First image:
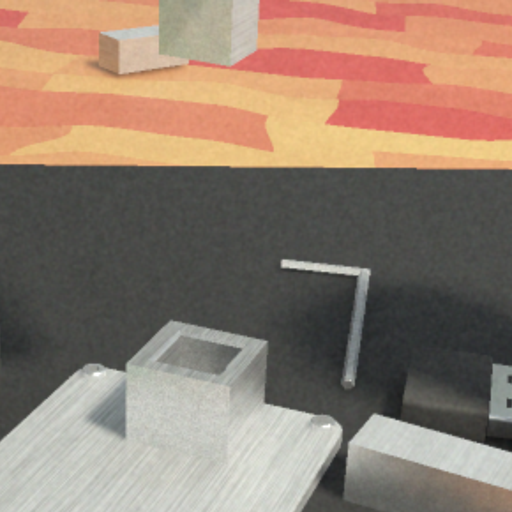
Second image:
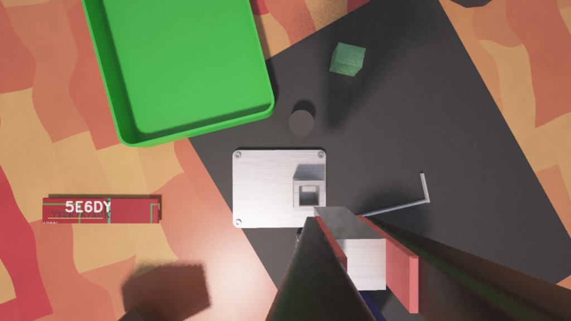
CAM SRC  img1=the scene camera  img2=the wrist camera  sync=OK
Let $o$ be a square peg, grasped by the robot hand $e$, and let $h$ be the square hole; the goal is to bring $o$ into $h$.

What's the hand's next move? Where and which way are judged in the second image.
It's lined up and straight, so guide it straight in.
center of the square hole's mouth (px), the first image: [199, 352]
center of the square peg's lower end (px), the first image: [208, 52]
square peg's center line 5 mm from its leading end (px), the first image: [209, 29]
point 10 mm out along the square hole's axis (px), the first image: [200, 316]
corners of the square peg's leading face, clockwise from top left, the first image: [158, 54], [188, 38], [256, 50], [230, 66]
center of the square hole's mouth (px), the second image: [309, 195]
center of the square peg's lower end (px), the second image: [329, 222]
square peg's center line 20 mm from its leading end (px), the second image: [339, 236]
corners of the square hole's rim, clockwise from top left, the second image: [299, 186], [318, 186], [318, 205], [299, 205]
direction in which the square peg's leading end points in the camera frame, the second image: [-0.03, -0.01, 1.00]
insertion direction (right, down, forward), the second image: [-0.03, -0.01, 1.00]
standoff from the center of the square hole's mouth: 75.6 mm
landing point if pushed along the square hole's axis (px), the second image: [309, 195]
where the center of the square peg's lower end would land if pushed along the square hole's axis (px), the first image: [199, 352]
